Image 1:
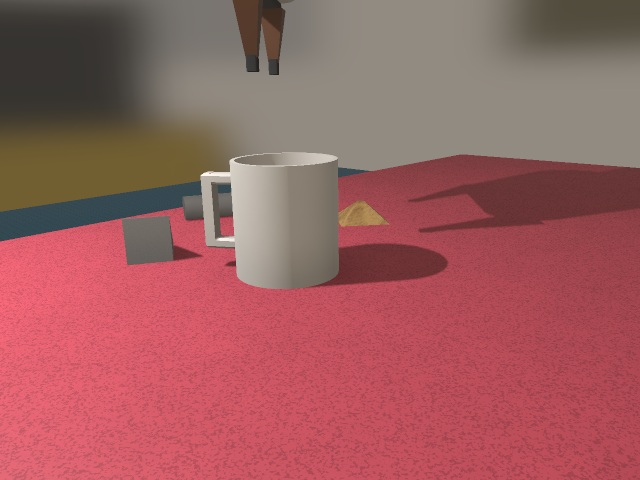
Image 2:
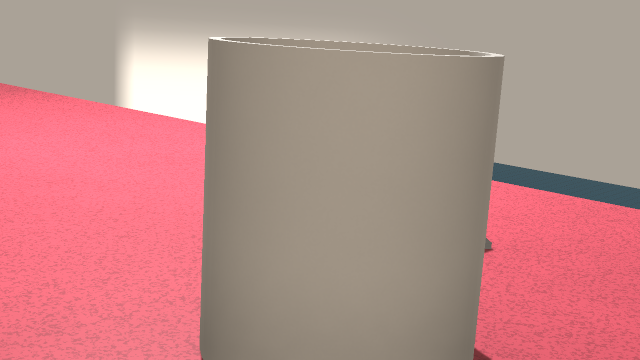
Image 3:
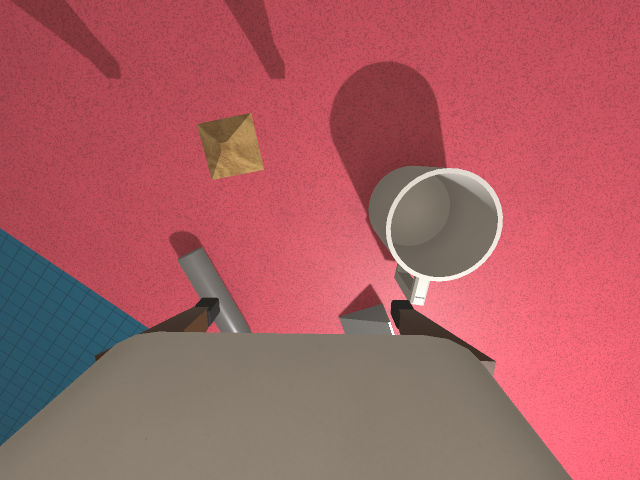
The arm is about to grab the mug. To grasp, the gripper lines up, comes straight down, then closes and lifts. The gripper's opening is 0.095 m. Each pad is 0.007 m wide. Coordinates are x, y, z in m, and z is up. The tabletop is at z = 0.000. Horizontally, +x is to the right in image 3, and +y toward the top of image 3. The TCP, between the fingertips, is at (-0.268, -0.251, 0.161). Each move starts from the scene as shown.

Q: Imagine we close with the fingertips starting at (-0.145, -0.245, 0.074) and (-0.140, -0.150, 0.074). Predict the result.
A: A finger hits the mug on the way in.

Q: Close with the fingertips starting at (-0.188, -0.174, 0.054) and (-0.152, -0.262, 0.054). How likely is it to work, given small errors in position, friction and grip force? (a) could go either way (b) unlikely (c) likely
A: c

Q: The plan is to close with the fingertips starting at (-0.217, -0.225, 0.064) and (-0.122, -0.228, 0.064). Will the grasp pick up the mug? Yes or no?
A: Yes

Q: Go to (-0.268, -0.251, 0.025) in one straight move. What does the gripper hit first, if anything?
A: The mug

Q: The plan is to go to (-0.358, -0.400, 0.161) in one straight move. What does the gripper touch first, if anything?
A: Nothing

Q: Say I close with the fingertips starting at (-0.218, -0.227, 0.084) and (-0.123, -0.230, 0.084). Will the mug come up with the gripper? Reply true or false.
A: true

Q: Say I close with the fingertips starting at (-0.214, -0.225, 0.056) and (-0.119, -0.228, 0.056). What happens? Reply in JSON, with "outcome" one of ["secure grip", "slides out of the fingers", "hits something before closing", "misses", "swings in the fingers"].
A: {"outcome": "secure grip"}

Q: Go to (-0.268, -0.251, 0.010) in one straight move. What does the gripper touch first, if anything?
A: The mug

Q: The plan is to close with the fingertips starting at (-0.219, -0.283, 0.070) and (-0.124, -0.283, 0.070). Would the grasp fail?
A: No

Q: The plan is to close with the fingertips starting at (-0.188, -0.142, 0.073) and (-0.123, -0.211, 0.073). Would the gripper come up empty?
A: Yes.

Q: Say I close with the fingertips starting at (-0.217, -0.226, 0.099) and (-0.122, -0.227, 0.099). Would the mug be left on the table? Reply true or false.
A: true

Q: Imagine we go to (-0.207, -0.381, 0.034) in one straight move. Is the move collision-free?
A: Yes.

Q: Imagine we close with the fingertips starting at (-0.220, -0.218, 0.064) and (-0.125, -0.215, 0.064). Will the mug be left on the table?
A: No

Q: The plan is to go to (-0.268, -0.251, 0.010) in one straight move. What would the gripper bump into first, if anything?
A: The mug
